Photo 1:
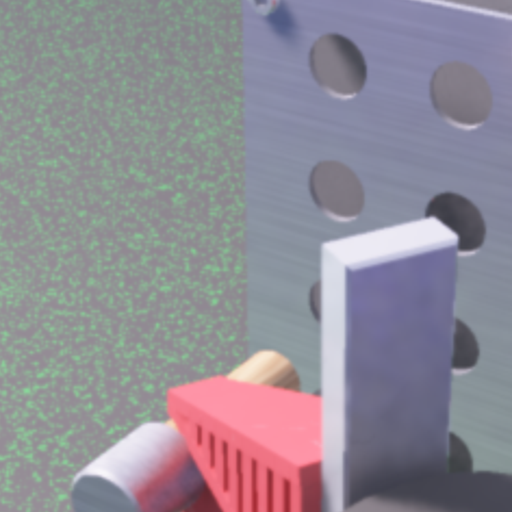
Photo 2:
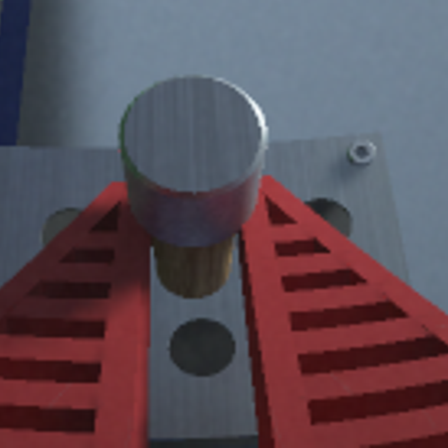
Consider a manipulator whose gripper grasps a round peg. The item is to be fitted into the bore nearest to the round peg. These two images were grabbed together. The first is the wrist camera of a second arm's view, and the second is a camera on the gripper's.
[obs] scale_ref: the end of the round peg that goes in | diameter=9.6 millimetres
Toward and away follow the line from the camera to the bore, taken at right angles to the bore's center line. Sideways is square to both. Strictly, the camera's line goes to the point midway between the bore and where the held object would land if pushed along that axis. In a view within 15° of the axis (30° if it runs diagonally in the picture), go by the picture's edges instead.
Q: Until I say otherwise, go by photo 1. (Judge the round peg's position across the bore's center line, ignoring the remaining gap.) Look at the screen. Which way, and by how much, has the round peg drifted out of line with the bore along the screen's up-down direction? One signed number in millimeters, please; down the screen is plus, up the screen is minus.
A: +1 mm
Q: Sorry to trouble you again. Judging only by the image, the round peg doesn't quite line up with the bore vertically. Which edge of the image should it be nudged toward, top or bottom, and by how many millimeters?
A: Top, 1 mm
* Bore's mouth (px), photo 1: (454, 224)
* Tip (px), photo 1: (275, 378)
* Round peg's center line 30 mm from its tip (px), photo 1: (156, 472)
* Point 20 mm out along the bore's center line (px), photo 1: (399, 268)
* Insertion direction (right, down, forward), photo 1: [0.56, -0.36, 0.75]
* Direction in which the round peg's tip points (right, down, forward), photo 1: [0.56, -0.35, 0.75]
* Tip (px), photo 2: (193, 266)
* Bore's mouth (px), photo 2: (202, 347)
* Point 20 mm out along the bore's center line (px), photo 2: (201, 325)
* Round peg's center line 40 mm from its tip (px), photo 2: (192, 138)
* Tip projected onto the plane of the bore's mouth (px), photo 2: (196, 351)
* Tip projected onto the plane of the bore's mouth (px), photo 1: (458, 230)
